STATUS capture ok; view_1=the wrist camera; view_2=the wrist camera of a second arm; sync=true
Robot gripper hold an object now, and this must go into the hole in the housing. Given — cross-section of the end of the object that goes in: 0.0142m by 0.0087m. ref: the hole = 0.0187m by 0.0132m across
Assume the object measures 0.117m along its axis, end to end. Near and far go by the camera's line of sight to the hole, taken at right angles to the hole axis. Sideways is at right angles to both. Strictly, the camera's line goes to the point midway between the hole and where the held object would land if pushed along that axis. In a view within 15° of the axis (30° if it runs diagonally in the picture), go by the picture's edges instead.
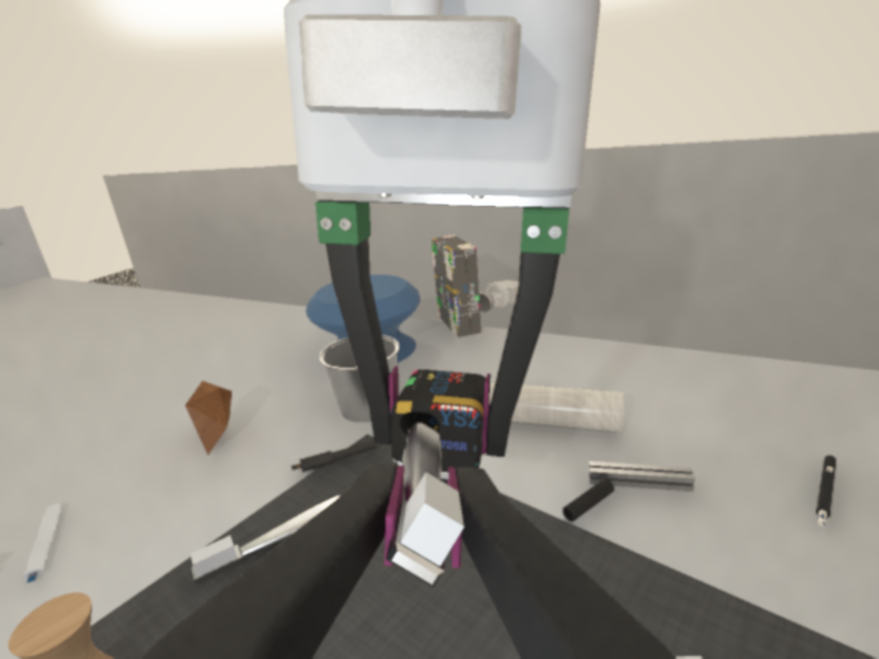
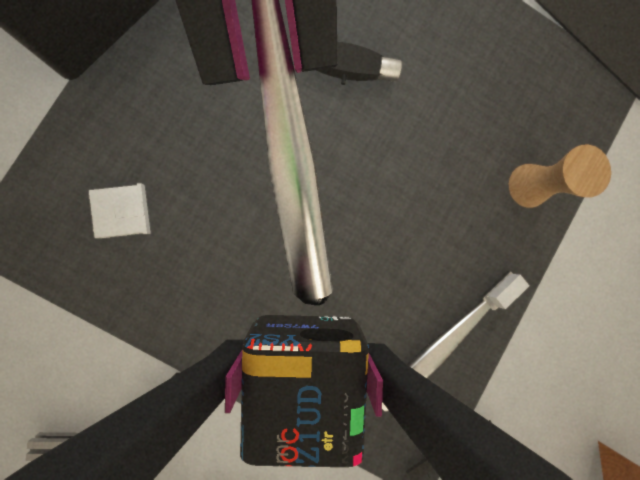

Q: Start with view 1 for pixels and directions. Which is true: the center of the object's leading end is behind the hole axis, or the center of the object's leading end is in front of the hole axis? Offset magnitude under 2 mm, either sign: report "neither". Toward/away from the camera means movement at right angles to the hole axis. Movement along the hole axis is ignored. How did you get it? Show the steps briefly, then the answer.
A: View 1: leading end at (424, 434), hole at (419, 425)
View 2: leading end at (314, 300), hole at (326, 334)
Let g be the gap along the axis, d the offset away from view 1's camera, and s the offset to the right in view 1
s ≈ 3.7 mm
In view 1 it looks 2.9 mm out along the axis: 0.52 g + 0.85 d - 0.01 s = 2.9
In view 2 it looks 10.9 mm out along the axis: 0.95 g + 0.3 d + 0.09 s = 10.9
Solving: g = 12.4 mm, d = -4.2 mm
Answer: In front
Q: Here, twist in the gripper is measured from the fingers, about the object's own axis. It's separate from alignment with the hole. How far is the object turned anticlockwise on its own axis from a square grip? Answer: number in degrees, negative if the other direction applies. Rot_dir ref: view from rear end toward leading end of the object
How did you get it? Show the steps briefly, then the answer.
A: Across its leading end, its midline runs from (416, 429) to (432, 439)
Square in the fingers, that would run from (414, 434) to (434, 435)
So it's rolled about 29° clockwise
Answer: -29
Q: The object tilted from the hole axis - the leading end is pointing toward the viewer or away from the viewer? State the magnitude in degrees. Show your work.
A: Leading end at (424, 434)
50 mm back along its center line: (422, 468)
If it were straight, that would be at (393, 510)
The difference has a component of 43.4 px toward the viewer
At about 2.49 px/mm, that's 43.4 / 2.49 = 17.4 mm
Its rear end leans asin(17.4 / 50) = 20° that way, so its leading end points away from the viewer
Answer: 20° away
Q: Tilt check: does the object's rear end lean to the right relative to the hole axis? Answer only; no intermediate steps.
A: Yes
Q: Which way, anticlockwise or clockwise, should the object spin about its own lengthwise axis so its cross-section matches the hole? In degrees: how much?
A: 29° anticlockwise
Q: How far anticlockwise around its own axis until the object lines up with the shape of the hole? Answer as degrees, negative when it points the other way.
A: 29
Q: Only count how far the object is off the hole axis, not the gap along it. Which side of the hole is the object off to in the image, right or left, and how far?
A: Right, 3.7 mm
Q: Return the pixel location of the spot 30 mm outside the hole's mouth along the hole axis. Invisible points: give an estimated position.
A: (403, 461)
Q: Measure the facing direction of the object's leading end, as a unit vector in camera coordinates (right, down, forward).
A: [-0.01, -0.01, 1.00]
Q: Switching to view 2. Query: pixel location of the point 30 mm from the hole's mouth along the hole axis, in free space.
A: (330, 248)
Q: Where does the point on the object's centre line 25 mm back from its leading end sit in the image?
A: (302, 231)
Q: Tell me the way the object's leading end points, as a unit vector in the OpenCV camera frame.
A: [0.13, 0.92, 0.37]
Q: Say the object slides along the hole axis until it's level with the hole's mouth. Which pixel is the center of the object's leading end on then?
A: (312, 336)
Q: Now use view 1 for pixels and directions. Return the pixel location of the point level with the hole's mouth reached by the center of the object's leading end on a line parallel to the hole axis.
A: (430, 421)
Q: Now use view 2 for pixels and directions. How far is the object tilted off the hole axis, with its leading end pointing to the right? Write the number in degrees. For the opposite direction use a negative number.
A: 9
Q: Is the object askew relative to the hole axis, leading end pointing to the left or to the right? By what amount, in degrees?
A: 9° right
